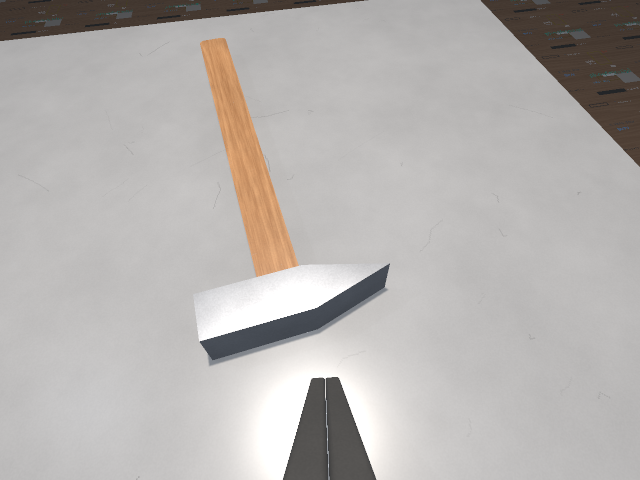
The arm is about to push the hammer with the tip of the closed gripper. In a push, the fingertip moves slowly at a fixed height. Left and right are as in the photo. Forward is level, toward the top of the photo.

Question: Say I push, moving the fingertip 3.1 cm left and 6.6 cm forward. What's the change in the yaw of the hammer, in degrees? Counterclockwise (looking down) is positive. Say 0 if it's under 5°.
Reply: 0
